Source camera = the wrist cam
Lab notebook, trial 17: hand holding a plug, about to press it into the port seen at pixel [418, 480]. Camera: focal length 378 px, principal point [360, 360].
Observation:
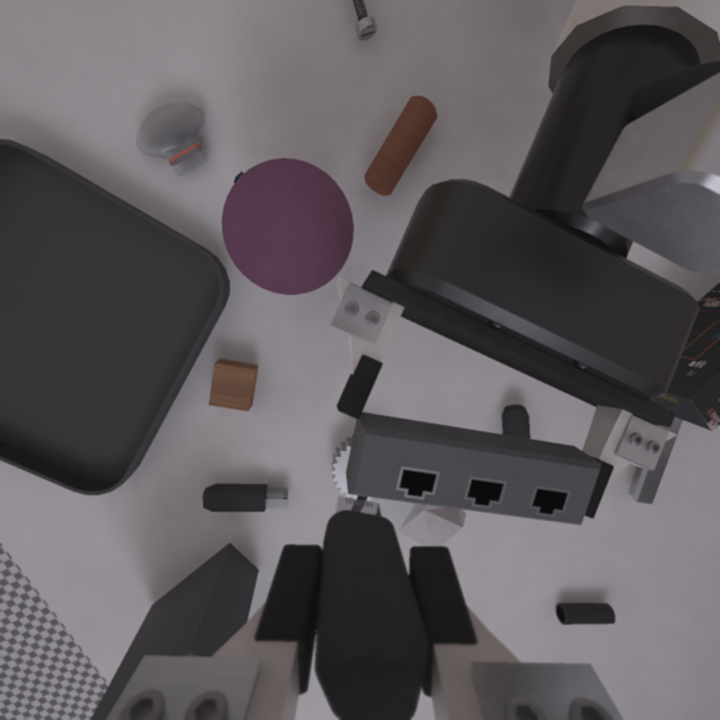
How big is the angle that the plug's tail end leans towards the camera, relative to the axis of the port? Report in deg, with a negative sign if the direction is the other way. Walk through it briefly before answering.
Tip at [356, 510]
50 mm back along its center line: [372, 660]
If it were straight, that would be at [380, 698]
The difference has a component of 35.4 px closer to the camera
At about 5.26 px/mm, that's 35.4 / 5.26 = 6.7 mm
Its tail end leans asin(6.7 / 50) = 8° that way, so its tip points farther from the camera
Final answer: +8

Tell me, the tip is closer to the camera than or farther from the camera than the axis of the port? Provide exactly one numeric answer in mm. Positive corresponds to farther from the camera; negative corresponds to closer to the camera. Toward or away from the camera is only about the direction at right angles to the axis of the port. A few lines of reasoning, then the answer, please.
Tip at [356, 510], port at [418, 480]
Gap along the axis ≈ 19.6 mm
Pushed straight in, it lands at [351, 476]
Its miss has a component of 24.2 px closer to the camera
Scale that way ≈ 2.7 px/mm
Offset = 24.2 / 2.7 = 9.0 mm
Final answer: -9.0

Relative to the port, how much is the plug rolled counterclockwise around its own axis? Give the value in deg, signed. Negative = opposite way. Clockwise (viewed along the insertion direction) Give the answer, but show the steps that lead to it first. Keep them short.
Across its tip, its midline runs from [336, 506] to [376, 513]
Matched to the port, that would run from [336, 507] to [376, 513]
So it's rolled about 1° clockwise
Final answer: -1

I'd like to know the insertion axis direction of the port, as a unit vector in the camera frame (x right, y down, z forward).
[-0.09, -0.19, 0.98]

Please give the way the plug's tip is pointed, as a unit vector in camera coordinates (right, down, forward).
[-0.06, -0.06, 1.00]
